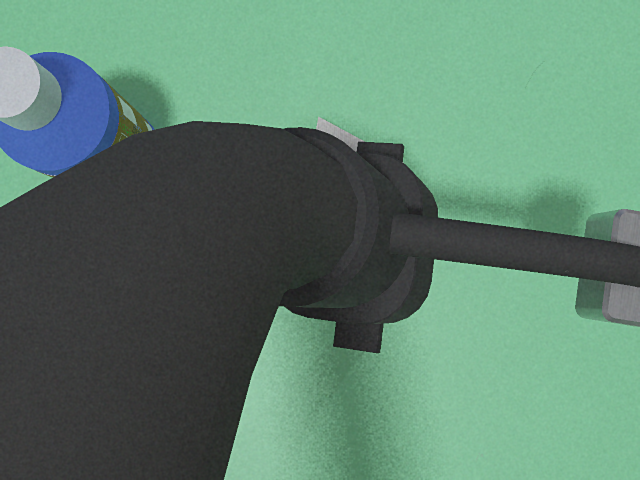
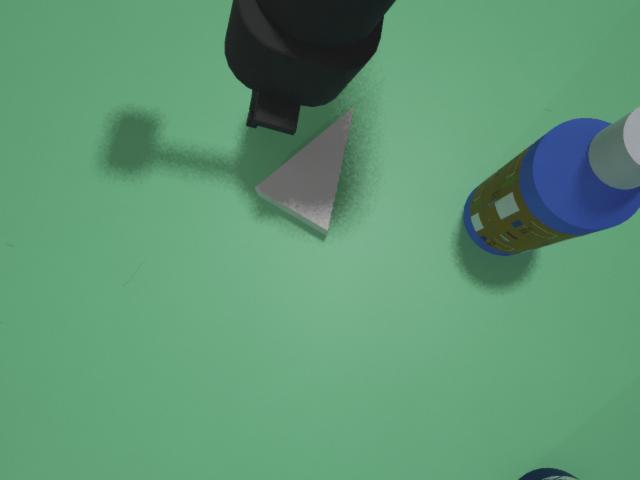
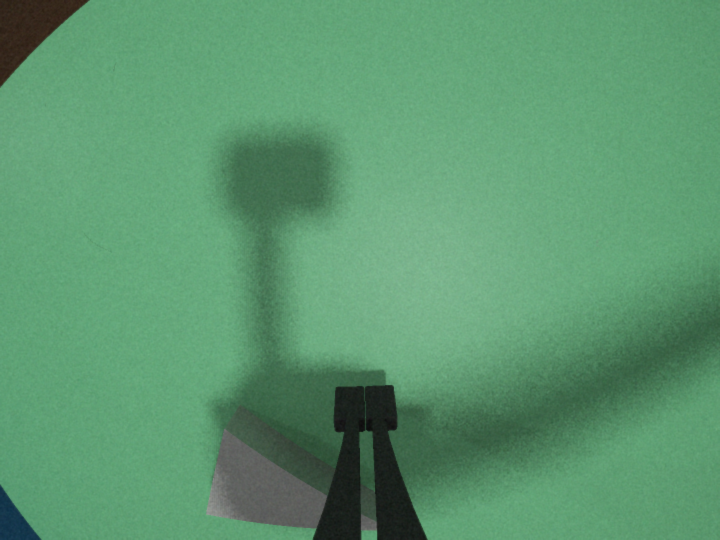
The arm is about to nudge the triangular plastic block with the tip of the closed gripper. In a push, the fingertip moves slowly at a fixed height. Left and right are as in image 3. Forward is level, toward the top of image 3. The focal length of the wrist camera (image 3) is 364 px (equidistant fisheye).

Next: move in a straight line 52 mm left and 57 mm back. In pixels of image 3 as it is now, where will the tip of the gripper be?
(252, 493)

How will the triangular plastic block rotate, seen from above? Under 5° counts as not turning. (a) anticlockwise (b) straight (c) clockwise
a

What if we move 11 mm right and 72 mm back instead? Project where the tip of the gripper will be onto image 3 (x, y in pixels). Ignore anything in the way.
(387, 521)
